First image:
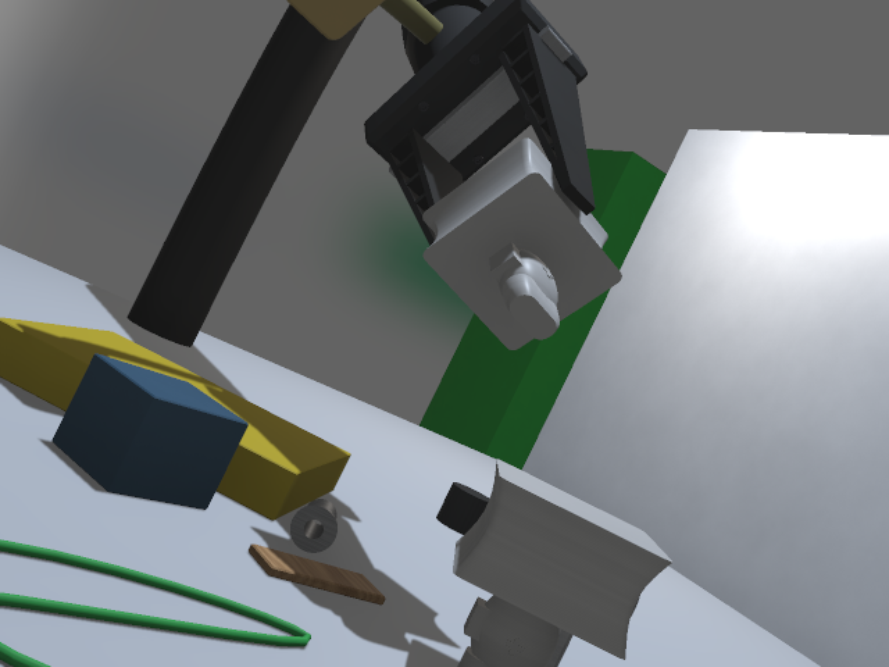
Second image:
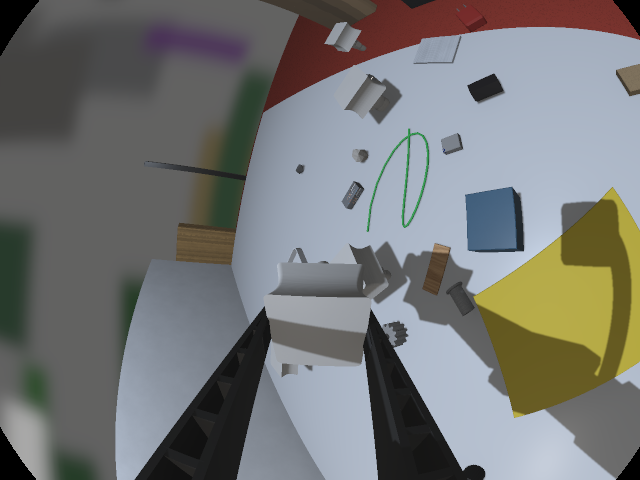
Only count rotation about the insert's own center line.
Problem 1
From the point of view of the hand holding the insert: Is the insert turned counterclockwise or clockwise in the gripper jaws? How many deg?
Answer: 4° counterclockwise

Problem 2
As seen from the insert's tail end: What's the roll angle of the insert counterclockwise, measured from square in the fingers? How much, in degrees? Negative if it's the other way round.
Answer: 4

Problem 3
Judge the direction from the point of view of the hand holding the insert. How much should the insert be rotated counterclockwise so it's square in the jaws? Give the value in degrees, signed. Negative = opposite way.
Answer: -4

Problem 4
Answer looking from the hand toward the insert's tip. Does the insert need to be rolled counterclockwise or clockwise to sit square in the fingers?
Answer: clockwise
